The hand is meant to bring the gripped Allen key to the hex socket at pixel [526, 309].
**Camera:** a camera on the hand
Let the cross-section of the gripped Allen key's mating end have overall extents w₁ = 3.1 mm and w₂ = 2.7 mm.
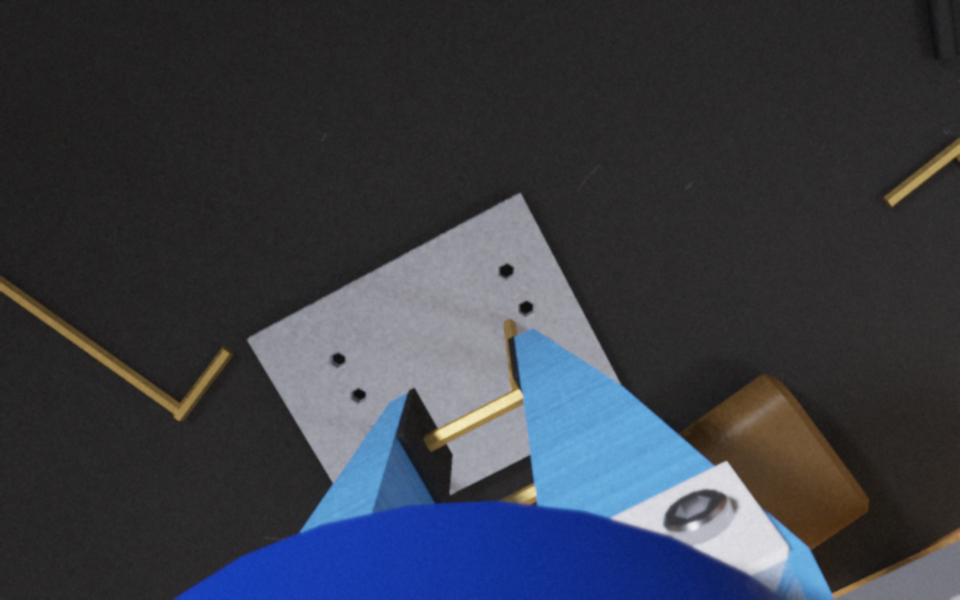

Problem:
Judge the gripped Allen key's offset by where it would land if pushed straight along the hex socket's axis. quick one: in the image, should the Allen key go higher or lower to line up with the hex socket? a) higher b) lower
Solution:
a

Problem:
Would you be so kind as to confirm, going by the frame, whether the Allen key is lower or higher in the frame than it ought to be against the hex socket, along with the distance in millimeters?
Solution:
Lower, 3.6 mm

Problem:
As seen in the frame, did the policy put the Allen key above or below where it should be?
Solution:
Below

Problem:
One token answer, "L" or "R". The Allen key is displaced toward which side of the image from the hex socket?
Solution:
L

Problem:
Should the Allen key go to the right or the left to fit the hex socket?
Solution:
It should go to the right.
